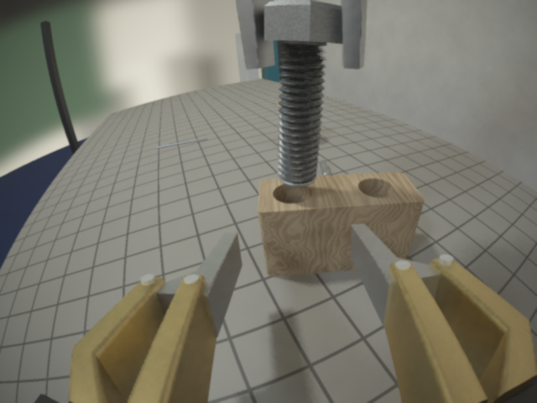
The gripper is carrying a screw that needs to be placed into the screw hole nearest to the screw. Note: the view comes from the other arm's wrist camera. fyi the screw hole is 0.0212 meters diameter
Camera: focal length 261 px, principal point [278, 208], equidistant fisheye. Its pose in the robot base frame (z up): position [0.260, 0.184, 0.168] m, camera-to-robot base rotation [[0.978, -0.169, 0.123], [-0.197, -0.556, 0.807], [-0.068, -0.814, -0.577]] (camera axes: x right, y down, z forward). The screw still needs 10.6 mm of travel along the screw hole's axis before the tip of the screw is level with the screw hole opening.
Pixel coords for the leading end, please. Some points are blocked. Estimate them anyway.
[296, 177]

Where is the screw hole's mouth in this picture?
[292, 192]

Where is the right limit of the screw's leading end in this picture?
[314, 177]

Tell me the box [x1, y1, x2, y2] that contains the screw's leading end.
[278, 168, 314, 186]

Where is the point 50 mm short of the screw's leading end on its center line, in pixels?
[302, 76]

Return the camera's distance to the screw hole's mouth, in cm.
13.9 cm

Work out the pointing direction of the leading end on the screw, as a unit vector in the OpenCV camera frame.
[-0.01, 0.80, 0.61]

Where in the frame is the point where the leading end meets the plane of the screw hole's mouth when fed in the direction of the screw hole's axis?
[297, 194]

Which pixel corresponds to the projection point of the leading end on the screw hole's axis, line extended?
[291, 175]

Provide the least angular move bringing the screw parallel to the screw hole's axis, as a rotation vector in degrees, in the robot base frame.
[-3, -4, 0]

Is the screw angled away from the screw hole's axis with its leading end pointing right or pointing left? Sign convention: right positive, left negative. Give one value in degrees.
-5

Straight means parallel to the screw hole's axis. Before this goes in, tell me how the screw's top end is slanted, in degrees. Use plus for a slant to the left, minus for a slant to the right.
-5°

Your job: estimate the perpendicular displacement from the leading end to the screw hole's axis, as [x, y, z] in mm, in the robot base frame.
[-1.9, 3.1, 0.0]

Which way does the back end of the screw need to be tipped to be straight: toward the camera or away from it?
The back end needs to be tipped away from the camera.

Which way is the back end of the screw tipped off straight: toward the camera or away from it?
The back end is tipped toward the camera.

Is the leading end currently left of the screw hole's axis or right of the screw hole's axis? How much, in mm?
right, 2.6 mm

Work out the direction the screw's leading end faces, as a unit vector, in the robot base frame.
[-0.07, 0.05, -1.00]

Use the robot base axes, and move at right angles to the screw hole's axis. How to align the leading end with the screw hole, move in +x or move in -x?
-x

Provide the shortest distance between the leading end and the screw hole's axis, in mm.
3.7 mm
